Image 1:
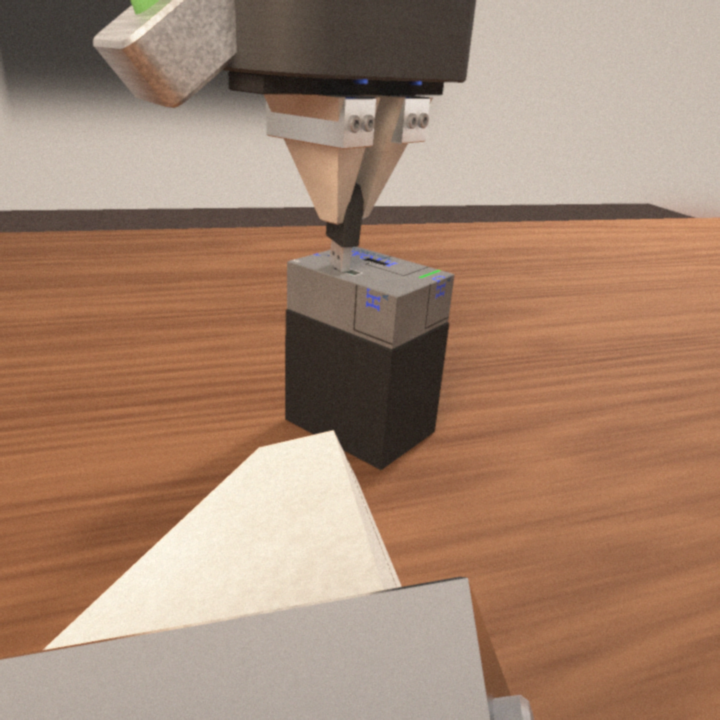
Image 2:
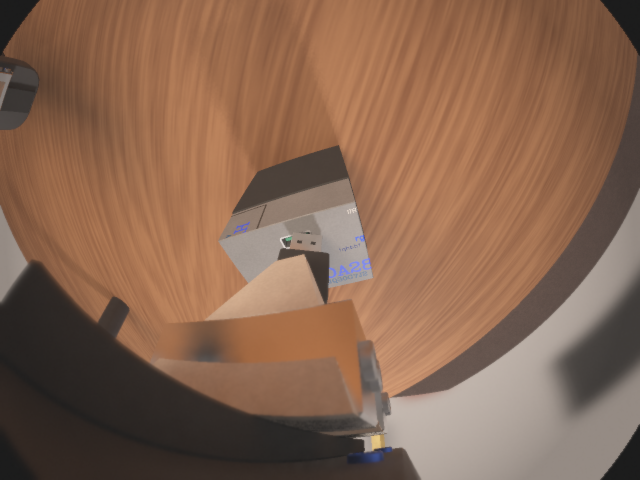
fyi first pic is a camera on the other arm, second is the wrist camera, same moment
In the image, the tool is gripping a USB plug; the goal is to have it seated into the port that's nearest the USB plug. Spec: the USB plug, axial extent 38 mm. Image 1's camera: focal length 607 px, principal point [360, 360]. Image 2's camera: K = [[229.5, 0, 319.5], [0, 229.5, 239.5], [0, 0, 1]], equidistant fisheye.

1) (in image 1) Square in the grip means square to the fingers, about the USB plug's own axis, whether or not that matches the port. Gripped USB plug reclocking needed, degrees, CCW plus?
+23°
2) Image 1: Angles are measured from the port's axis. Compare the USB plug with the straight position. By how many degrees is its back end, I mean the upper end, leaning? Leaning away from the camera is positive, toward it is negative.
-2°
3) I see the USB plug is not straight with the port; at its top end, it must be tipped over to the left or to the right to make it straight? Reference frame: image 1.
It must be tipped to the left.
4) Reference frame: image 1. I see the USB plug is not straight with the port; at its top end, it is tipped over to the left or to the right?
It is tipped to the right.
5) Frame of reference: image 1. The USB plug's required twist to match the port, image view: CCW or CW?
CCW
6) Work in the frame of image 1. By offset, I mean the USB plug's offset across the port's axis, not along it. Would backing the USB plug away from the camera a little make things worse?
Yes
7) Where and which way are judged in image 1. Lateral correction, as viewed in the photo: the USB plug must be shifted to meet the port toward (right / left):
Right
